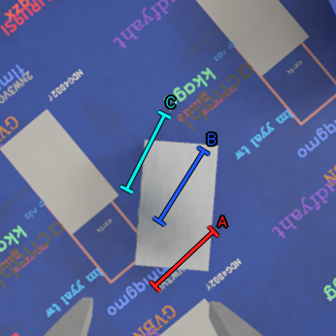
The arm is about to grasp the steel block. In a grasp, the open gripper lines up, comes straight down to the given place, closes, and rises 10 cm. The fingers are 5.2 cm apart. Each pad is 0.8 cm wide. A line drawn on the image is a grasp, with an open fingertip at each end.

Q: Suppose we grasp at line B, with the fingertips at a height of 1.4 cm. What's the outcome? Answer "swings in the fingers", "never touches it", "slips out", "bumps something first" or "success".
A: bumps something first
